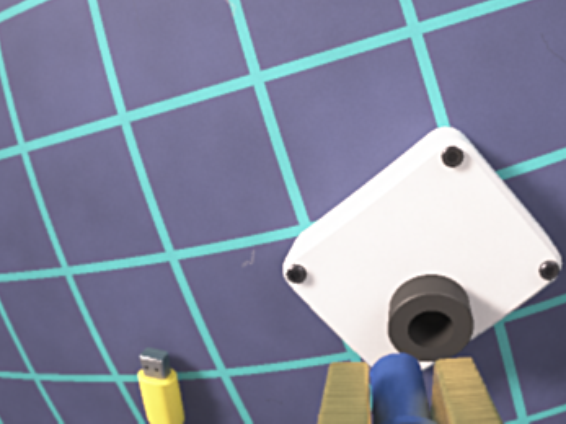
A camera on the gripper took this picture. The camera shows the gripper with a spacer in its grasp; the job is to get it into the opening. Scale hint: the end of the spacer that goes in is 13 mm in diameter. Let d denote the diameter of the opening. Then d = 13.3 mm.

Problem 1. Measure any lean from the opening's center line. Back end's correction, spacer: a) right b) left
b

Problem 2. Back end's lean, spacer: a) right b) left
a

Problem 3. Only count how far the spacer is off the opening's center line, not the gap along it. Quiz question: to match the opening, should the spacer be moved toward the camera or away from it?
Toward it

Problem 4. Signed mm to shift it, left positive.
-9 mm
